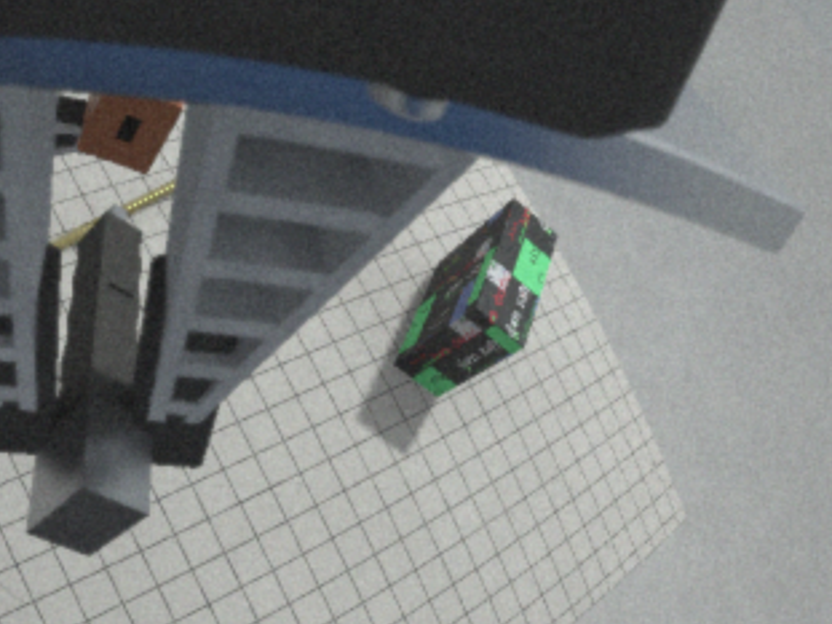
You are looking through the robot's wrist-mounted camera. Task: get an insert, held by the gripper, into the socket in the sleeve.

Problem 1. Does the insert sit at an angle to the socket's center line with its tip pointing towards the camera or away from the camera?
Away
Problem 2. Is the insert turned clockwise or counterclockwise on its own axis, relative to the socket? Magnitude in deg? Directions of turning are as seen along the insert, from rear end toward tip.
Unclear from this view: probably between 21 degrees clockwise and 7 degrees counterclockwise. I'd look again from closer, or from another side.
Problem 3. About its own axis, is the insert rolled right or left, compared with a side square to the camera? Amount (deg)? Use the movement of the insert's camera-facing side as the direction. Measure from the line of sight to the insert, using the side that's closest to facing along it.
Hard to tell from this view: somewhere between 14 degrees right and 42 degrees right. I'd look again from closer, or from another side.
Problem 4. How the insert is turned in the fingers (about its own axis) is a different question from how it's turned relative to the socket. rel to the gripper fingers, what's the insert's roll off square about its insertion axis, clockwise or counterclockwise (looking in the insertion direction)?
clockwise
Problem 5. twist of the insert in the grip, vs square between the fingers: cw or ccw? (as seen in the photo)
cw
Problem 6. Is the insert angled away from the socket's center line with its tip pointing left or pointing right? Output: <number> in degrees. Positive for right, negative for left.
-1
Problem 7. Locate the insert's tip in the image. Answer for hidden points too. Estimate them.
(111, 216)
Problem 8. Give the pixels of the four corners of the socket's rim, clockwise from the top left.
(126, 114), (142, 120), (130, 143), (114, 137)
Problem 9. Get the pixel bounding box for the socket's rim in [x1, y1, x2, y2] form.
[114, 114, 142, 143]
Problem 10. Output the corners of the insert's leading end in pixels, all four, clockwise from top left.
(114, 202), (127, 210), (109, 230), (96, 223)
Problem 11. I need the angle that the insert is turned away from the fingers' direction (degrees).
90 degrees
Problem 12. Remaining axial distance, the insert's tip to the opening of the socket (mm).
26.0 mm
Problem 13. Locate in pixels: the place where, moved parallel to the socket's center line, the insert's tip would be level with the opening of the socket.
(124, 129)
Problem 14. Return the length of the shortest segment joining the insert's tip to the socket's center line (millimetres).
0.9 mm
